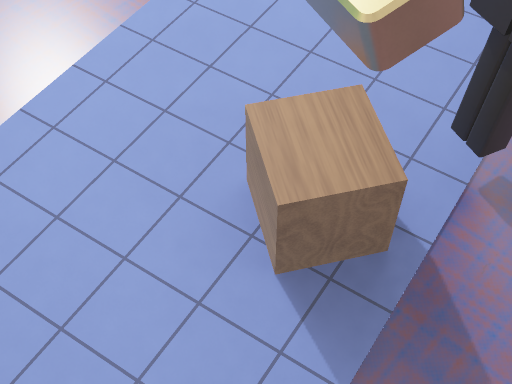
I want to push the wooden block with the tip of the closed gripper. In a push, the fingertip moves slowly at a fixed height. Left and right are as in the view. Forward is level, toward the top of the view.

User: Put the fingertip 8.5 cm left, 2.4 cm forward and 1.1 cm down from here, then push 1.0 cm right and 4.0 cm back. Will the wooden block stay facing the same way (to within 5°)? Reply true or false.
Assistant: true
